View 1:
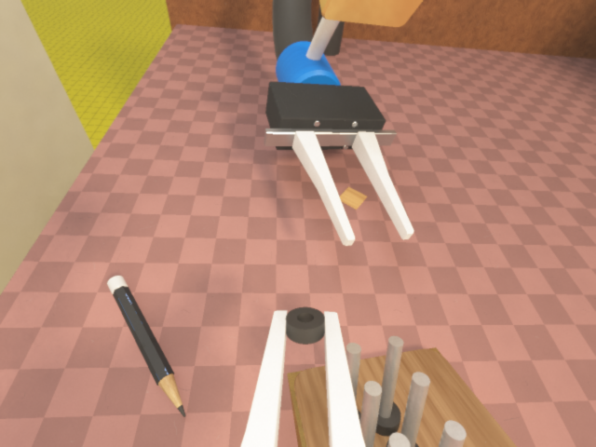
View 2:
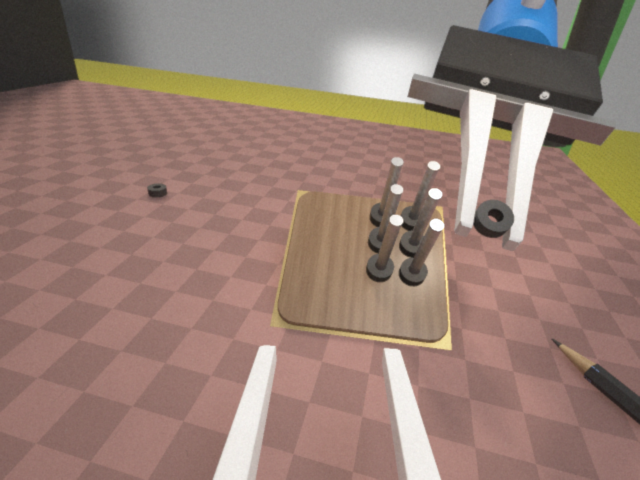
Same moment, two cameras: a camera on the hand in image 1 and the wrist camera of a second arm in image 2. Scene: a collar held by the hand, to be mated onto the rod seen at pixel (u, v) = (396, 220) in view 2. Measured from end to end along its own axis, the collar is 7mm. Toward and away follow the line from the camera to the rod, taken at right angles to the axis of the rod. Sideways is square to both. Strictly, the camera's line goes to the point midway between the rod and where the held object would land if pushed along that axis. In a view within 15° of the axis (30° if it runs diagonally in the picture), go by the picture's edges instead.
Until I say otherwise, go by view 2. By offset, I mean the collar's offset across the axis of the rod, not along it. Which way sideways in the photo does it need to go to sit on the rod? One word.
left
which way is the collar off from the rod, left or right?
right
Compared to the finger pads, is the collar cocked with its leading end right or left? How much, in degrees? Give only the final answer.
1 degree left
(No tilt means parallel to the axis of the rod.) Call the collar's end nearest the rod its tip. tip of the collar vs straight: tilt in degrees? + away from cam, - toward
+7°
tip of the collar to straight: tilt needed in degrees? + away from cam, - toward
-7°
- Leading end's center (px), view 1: [305, 332]
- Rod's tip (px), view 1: [396, 341]
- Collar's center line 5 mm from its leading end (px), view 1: [305, 321]
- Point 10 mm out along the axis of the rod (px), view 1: [398, 323]
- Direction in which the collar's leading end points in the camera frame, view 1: [0.01, 0.96, 0.27]
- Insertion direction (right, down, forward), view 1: [0.00, 0.92, 0.40]
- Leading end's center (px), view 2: [489, 222]
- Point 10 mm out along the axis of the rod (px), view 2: [400, 207]
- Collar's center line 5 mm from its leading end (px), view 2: [494, 217]
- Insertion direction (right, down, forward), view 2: [-0.03, 0.54, 0.84]
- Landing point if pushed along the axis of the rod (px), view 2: [480, 234]
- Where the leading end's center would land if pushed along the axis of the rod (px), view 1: [305, 350]
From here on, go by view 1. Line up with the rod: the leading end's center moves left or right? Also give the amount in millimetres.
39 mm right
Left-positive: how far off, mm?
39 mm
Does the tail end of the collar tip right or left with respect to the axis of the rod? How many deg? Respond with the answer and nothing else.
2 degrees left
